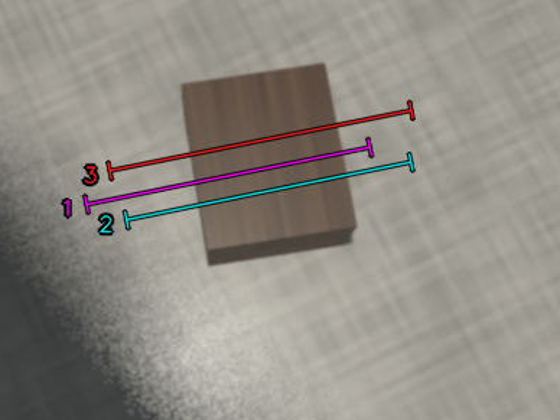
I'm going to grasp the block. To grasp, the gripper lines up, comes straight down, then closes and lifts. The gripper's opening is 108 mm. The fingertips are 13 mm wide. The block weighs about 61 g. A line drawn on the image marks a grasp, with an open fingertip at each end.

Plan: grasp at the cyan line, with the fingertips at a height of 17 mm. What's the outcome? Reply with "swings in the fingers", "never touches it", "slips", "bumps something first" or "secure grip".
secure grip
